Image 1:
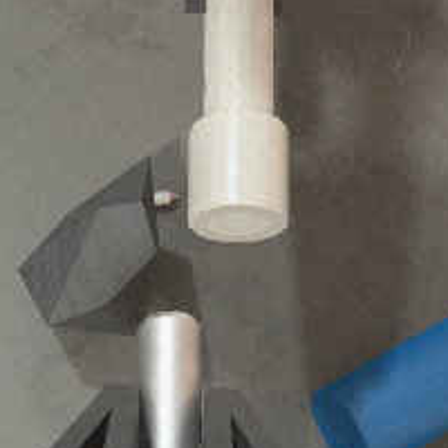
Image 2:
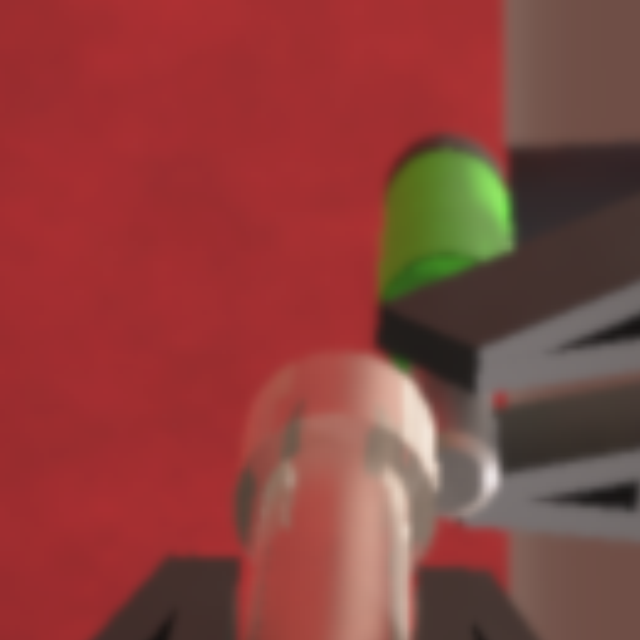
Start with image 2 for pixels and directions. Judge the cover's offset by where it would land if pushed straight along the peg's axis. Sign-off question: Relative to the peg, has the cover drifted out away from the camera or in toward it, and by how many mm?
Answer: In toward the camera, 11.3 mm
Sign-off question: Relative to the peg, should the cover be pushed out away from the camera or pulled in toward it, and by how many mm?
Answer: Out away from the camera, 11.3 mm
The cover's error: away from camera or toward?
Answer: Toward the camera.
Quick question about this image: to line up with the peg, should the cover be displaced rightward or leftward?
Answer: It should be displaced rightward.
